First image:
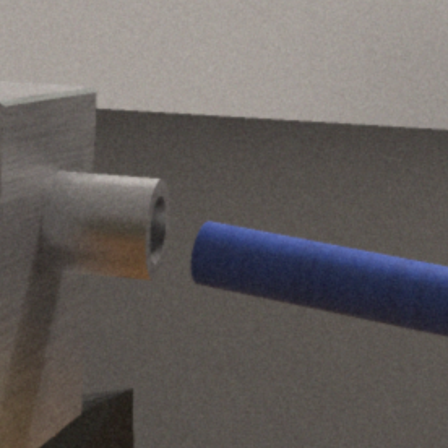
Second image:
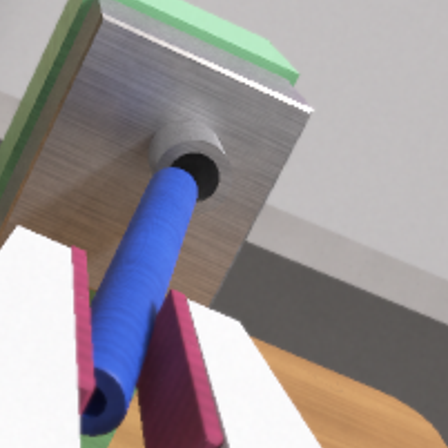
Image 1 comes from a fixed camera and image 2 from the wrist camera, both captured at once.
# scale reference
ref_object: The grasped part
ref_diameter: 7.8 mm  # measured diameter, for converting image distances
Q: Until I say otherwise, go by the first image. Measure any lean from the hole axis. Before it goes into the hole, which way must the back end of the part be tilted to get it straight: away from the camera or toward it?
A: The back end must be tilted 10° away from the camera.

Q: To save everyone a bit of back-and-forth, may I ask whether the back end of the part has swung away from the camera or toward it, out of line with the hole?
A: Toward

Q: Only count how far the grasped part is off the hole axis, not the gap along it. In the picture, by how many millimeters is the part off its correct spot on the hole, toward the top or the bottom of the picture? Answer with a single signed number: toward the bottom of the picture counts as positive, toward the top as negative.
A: +2.3 mm

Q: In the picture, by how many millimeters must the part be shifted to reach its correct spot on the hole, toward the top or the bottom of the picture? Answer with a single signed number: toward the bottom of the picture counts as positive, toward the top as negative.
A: -2.3 mm

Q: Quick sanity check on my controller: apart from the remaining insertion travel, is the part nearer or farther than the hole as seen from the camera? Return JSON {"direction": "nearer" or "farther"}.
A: {"direction": "nearer"}

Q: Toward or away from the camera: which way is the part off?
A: Toward the camera

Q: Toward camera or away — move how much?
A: 3.2 mm away from the camera.

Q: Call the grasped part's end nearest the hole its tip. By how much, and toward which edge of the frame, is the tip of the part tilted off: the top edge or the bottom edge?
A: 6° toward the top edge
